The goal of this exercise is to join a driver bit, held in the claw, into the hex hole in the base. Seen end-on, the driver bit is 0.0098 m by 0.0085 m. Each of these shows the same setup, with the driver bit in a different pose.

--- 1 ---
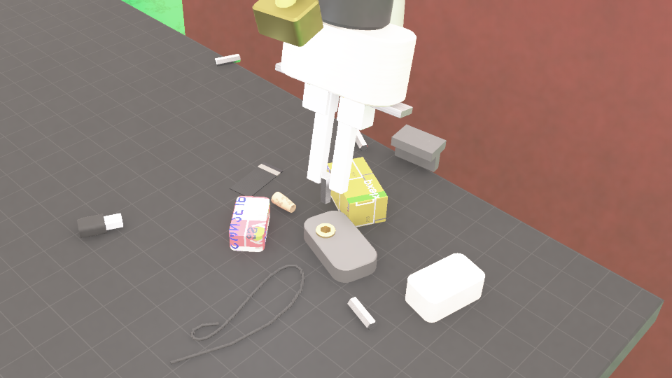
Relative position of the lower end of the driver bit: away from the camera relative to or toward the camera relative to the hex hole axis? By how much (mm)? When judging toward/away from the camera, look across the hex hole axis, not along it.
away, 3.7 mm
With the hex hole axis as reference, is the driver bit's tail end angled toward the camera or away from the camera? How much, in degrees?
toward, 8°
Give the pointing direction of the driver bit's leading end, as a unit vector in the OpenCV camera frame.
[-0.03, 0.69, 0.72]

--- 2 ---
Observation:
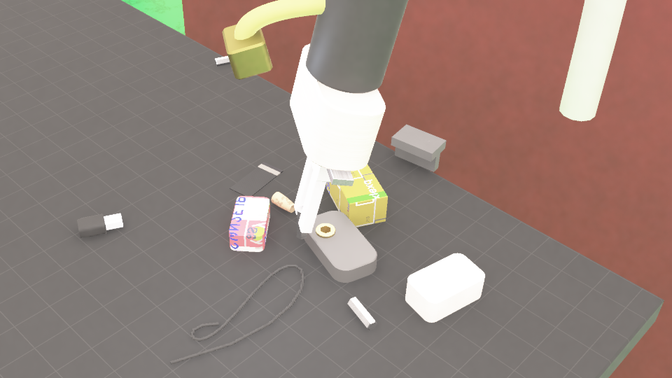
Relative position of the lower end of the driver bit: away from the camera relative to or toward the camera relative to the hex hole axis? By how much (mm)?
toward, 9.5 mm
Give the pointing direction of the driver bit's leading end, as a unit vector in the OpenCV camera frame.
[-0.05, 0.79, 0.61]

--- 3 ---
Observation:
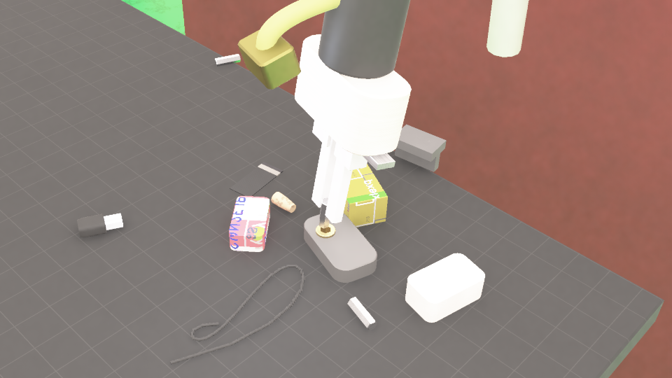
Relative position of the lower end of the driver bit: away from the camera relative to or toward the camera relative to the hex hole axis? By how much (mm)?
away, 3.2 mm
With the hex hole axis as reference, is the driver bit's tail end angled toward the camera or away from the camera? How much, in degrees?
toward, 7°
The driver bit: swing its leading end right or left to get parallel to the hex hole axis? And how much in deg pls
right, 4°
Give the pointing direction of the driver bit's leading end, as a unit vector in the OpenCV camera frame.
[-0.10, 0.69, 0.71]

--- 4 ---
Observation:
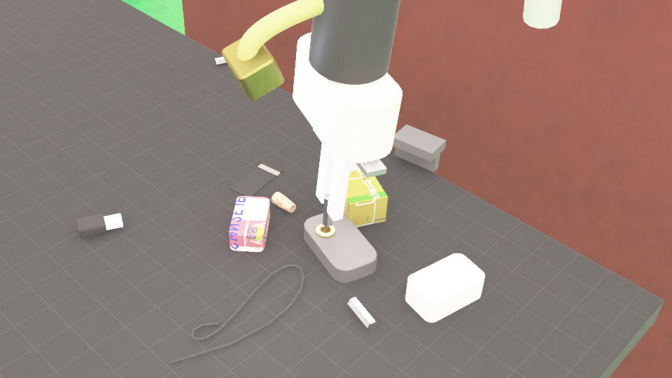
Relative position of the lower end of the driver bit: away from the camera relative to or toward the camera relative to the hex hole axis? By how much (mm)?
toward, 2.4 mm
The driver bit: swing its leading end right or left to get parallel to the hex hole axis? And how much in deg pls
right, 1°
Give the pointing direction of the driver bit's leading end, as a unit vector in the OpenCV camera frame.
[-0.05, 0.79, 0.62]

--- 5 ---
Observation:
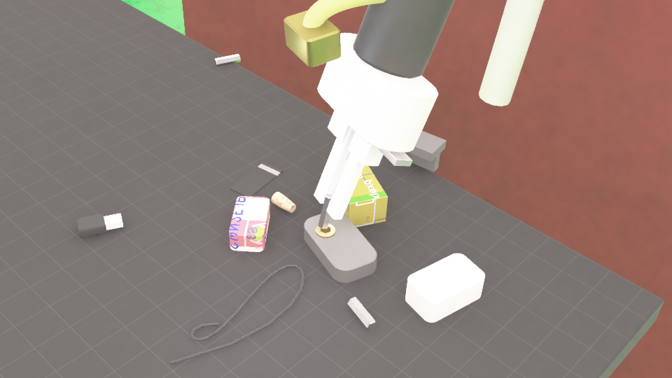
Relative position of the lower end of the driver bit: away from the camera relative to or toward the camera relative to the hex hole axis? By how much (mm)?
away, 2.1 mm
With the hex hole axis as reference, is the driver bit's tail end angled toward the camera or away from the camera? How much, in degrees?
away, 14°
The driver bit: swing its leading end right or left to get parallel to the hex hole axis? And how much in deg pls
right, 11°
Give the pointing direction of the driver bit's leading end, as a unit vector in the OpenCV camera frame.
[-0.22, 0.89, 0.41]

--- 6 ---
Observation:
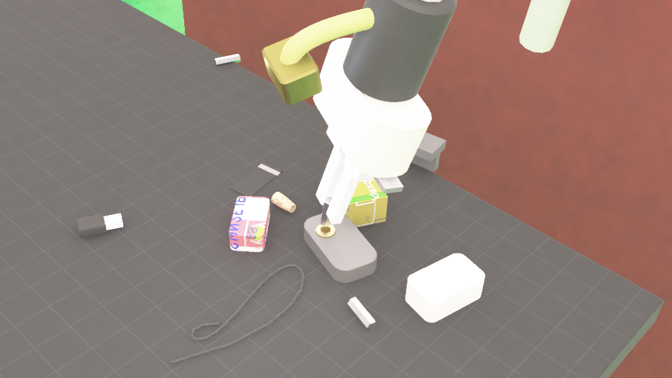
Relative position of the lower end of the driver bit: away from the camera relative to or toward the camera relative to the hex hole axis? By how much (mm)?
away, 2.5 mm
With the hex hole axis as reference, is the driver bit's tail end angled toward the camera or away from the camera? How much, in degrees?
toward, 9°
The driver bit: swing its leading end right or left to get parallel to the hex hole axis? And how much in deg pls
right, 6°
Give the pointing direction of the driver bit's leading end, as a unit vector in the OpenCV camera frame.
[-0.13, 0.68, 0.73]
